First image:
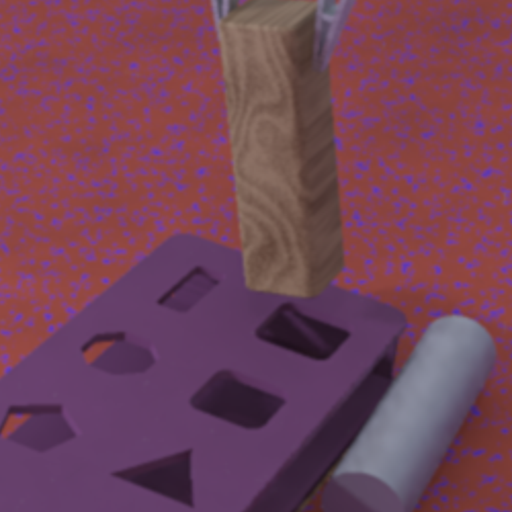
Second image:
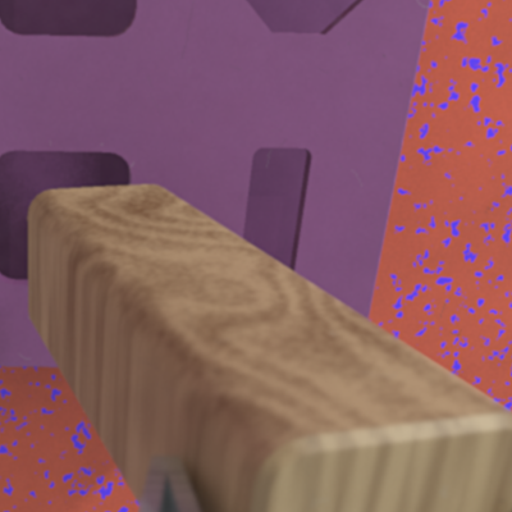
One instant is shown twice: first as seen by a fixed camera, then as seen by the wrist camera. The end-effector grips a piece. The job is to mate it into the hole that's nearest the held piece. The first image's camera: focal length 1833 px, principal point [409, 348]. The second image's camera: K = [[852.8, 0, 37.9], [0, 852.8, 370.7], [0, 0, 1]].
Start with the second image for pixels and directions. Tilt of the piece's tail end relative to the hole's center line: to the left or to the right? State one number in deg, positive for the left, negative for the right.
-13
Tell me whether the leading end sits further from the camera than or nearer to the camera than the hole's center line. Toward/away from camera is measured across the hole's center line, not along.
further
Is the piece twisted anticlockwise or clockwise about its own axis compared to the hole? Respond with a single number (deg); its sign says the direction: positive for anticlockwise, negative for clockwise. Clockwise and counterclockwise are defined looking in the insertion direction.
1
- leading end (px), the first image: [296, 278]
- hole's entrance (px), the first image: [304, 330]
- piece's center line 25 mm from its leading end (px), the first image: [290, 212]
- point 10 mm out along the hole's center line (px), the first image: [308, 306]
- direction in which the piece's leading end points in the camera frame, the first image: [0.05, 0.88, 0.48]
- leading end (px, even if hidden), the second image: [98, 258]
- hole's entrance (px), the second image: [60, 220]
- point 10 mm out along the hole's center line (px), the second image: [61, 234]
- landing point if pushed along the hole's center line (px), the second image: [92, 232]
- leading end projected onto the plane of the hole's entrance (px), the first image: [290, 321]
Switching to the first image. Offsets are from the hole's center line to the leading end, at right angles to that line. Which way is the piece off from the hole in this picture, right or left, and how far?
Left, 6 mm
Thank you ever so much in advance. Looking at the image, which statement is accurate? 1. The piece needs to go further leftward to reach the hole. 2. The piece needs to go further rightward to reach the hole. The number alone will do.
2
